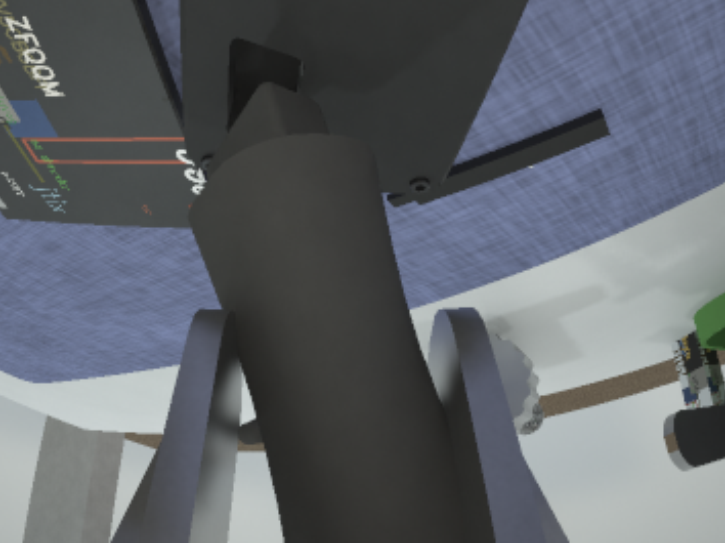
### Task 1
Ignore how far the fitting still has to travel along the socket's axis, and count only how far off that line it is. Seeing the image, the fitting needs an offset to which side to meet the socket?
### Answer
The left
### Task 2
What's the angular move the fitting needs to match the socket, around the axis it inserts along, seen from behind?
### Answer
21 degrees counterclockwise
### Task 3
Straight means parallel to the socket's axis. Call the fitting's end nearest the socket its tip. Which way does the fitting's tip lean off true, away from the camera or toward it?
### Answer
Toward
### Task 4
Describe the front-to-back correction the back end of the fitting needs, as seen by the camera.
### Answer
Leaning toward the camera
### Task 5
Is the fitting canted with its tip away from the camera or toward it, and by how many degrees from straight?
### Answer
Tip toward the camera, 4°
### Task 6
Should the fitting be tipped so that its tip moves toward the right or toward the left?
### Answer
Its tip should move toward the right.
